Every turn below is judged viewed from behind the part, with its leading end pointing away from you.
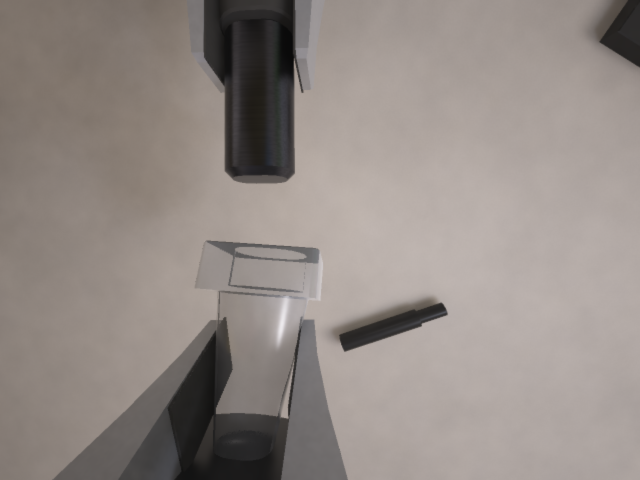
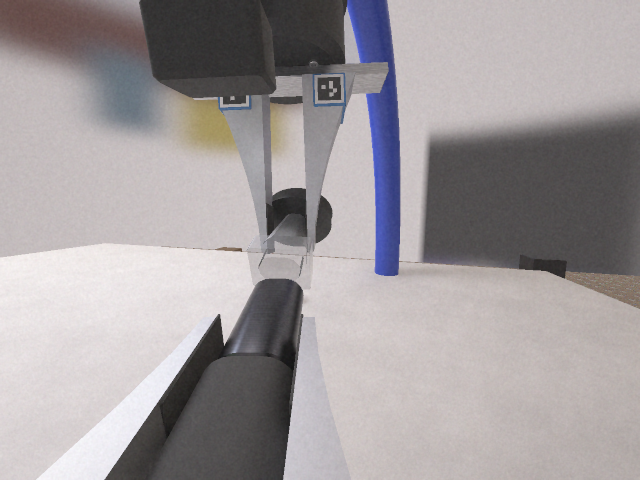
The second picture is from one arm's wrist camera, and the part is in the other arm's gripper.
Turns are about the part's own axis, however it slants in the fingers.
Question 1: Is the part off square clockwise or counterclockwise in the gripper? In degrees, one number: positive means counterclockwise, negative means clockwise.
2

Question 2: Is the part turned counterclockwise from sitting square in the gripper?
Yes
